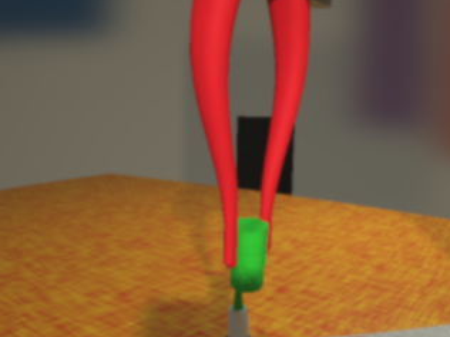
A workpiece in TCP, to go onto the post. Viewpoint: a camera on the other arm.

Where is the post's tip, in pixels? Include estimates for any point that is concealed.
(238, 289)
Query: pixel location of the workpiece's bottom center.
(246, 284)
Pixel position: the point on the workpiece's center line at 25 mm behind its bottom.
(249, 232)
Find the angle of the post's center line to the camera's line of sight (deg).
70°
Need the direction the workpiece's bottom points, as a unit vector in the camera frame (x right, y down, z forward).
[-0.07, 0.89, 0.46]
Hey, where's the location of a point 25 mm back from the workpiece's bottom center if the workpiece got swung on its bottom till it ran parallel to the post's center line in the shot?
(247, 227)
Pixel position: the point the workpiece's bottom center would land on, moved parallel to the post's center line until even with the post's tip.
(246, 287)
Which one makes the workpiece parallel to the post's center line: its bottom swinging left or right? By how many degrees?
right, 2°
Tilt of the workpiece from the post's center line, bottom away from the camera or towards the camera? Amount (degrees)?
away, 12°
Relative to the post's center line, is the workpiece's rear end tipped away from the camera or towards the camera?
towards
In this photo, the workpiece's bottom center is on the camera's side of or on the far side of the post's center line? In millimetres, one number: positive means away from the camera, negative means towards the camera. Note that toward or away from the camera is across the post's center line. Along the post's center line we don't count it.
1.7
